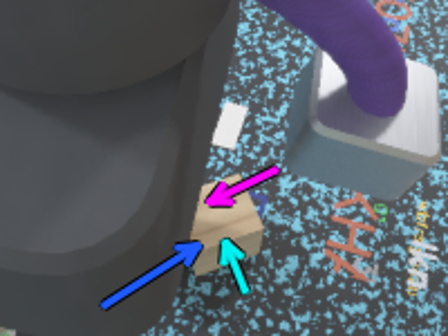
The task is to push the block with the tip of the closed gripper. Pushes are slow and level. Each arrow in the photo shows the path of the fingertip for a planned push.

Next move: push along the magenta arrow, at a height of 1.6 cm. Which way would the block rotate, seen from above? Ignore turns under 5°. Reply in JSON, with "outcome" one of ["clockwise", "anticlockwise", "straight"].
{"outcome": "anticlockwise"}
